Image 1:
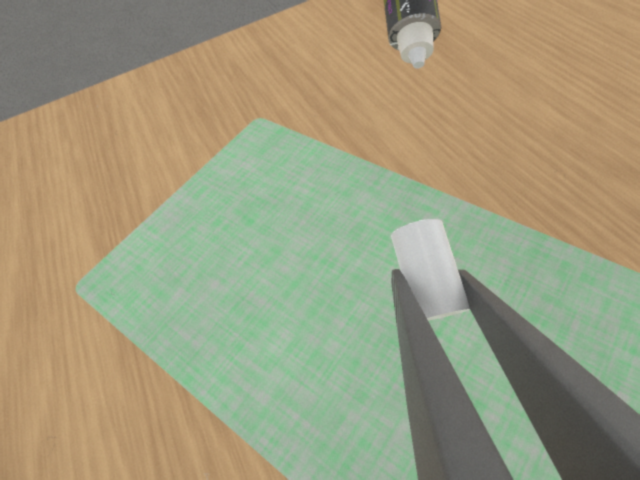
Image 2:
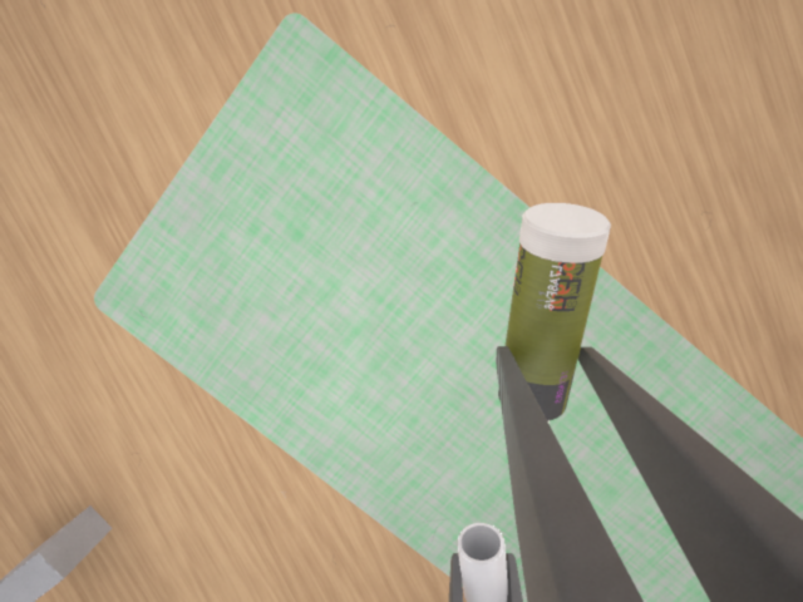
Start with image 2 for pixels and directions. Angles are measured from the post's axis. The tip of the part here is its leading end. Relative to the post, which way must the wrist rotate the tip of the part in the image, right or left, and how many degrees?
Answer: Right, 9 degrees

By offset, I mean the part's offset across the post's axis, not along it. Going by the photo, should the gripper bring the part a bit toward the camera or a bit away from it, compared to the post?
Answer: A bit toward the camera, 0.9 mm.

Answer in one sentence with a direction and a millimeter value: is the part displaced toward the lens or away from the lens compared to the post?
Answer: It is displaced 0.9 mm away from the lens.

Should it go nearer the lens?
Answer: Yes

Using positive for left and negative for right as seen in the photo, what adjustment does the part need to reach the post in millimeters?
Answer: -8.1 mm

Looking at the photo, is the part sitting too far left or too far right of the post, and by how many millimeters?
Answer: Too far left, 8.1 mm
